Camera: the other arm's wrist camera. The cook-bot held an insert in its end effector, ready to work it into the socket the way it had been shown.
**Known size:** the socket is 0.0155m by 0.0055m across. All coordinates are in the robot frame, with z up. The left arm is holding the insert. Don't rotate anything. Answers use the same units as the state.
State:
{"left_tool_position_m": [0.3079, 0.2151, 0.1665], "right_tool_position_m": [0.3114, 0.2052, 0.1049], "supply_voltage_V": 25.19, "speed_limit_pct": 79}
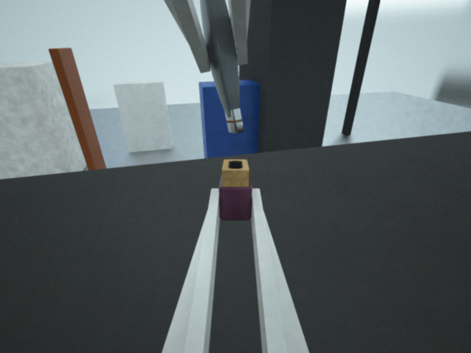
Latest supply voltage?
25.19 V

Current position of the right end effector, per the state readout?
[0.3114, 0.2052, 0.1049]
